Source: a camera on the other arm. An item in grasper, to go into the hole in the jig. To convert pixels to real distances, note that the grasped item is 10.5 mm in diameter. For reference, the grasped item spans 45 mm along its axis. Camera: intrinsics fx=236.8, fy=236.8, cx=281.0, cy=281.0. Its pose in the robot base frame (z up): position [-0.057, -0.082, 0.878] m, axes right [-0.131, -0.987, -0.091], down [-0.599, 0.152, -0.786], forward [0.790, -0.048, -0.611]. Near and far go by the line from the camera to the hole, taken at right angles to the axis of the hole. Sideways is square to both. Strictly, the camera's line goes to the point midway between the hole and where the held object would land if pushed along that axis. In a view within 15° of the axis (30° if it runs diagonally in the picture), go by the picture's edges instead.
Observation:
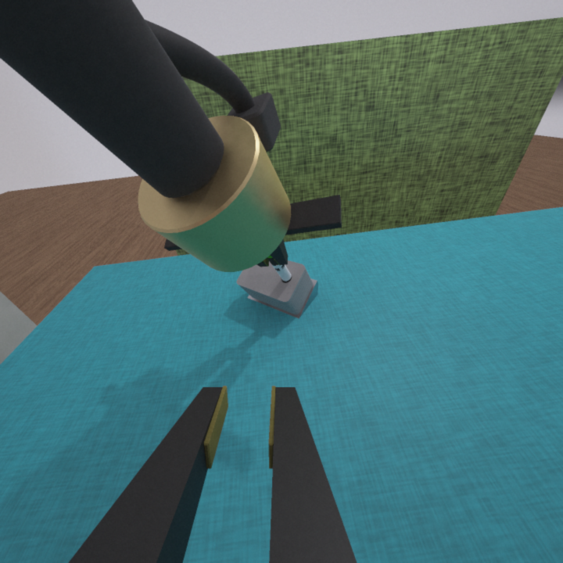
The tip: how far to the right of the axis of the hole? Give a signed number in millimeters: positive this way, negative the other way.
0.9

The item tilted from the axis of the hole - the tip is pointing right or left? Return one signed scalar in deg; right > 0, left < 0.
0

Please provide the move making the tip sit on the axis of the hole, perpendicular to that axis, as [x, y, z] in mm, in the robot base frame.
[1.1, 1.2, 0.0]

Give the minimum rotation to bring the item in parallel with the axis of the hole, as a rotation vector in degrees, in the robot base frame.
[0, 0, 0]

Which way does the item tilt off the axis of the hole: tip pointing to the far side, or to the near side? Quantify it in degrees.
0 degrees

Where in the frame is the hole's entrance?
[286, 277]

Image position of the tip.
[286, 276]

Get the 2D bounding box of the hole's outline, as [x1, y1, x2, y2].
[280, 272, 291, 282]

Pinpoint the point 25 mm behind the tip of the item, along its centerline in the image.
[278, 264]

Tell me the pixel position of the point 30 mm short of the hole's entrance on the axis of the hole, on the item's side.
[276, 263]

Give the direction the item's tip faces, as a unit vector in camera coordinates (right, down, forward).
[0.33, 0.45, 0.83]

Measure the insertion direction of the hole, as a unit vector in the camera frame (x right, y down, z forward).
[0.33, 0.45, 0.83]

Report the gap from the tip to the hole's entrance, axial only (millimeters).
3.3 mm

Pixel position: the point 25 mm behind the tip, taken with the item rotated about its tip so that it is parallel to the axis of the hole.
[278, 264]

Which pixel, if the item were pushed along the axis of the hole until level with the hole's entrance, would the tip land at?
[287, 278]
